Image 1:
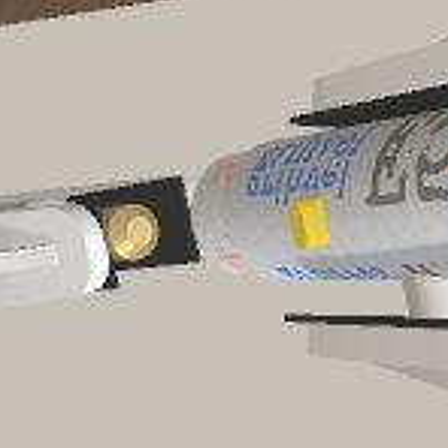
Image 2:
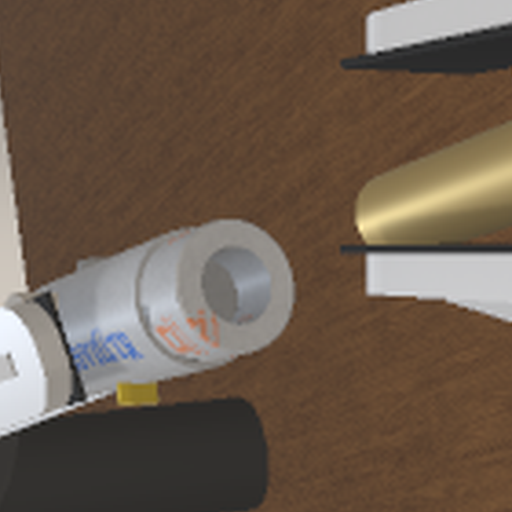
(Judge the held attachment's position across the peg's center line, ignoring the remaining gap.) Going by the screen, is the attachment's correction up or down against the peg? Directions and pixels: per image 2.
The correction is up on the screen.
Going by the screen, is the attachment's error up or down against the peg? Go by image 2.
The error is down on the screen.
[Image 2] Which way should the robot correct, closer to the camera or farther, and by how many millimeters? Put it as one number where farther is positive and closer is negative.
-1.0 mm
